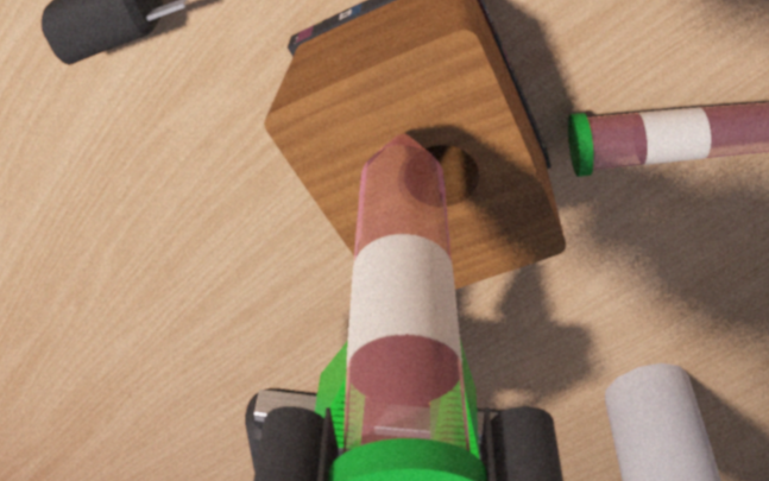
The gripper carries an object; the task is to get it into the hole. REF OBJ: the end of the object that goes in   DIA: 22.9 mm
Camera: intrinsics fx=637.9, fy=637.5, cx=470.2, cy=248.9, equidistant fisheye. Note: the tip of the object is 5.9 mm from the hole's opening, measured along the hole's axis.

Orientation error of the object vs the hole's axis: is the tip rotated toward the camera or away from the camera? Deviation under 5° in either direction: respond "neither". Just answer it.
neither
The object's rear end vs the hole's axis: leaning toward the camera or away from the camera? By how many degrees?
Toward, 0.2°
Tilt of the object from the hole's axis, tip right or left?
Left
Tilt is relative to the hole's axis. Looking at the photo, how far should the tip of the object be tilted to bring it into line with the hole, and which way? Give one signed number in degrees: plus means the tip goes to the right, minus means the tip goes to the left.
2.0°
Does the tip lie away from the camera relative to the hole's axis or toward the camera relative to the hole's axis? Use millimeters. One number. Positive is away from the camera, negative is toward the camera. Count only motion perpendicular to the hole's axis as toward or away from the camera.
-18
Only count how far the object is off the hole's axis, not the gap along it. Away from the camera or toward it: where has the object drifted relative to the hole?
Toward it
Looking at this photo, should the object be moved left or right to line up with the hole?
It should be moved right.
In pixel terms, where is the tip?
(402, 141)
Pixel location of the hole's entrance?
(441, 180)
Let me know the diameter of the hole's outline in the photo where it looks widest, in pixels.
76 px
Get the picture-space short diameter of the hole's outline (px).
62 px
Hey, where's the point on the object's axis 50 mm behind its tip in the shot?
(402, 250)
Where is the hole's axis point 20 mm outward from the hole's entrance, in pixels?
(442, 218)
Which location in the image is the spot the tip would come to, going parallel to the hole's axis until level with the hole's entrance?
(403, 132)
